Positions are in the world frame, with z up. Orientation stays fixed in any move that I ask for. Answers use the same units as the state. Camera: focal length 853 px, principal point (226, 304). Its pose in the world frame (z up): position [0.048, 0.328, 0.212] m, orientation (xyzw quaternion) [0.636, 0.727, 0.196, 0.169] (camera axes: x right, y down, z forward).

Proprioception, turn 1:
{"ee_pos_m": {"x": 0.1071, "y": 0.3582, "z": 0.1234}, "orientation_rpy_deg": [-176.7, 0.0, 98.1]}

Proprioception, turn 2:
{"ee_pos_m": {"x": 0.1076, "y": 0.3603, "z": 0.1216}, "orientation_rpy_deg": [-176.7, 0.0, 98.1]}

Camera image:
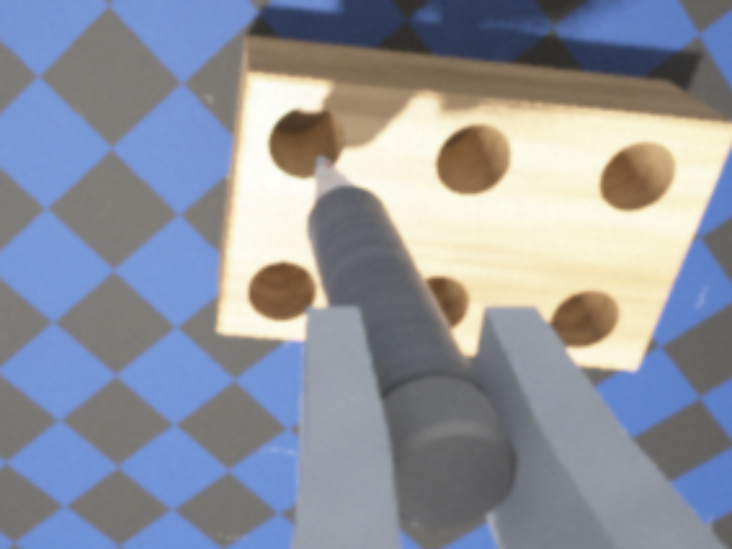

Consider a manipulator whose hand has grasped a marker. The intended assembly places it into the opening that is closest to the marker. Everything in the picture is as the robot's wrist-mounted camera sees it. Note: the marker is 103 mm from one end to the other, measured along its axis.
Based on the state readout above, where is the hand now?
{"x": 0.1076, "y": 0.3603, "z": 0.1216}
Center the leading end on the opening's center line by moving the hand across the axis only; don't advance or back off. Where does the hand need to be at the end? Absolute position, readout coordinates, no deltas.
{"x": 0.1058, "y": 0.3571, "z": 0.1216}
